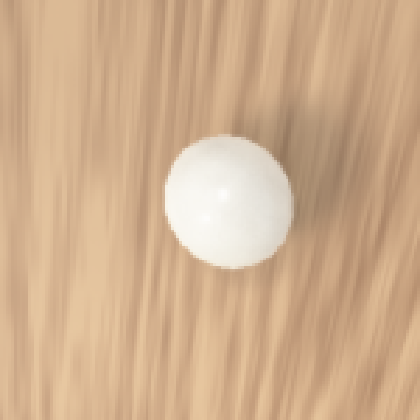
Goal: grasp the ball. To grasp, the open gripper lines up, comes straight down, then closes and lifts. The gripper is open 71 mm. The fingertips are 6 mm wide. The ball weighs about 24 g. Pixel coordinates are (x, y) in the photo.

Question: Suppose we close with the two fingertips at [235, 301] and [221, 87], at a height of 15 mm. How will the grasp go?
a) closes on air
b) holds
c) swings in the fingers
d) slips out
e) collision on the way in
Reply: b
